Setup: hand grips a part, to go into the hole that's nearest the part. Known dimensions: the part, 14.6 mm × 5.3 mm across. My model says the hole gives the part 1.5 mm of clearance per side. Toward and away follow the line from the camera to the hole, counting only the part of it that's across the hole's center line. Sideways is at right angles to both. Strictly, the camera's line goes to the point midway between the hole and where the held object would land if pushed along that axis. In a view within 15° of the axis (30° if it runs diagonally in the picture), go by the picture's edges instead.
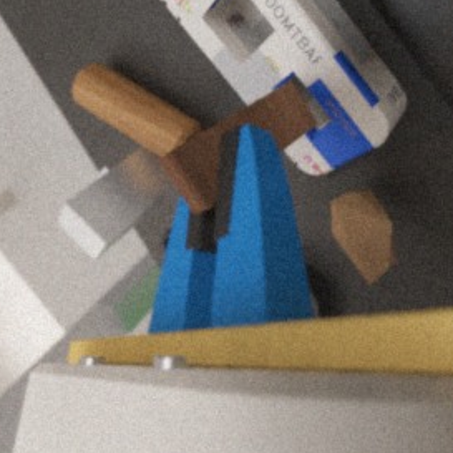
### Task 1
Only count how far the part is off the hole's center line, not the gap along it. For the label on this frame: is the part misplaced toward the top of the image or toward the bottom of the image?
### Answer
Top
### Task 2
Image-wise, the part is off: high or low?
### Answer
High
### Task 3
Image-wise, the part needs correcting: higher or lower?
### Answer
Lower
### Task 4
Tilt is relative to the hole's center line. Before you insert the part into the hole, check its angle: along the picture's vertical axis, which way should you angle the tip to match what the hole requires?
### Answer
Up
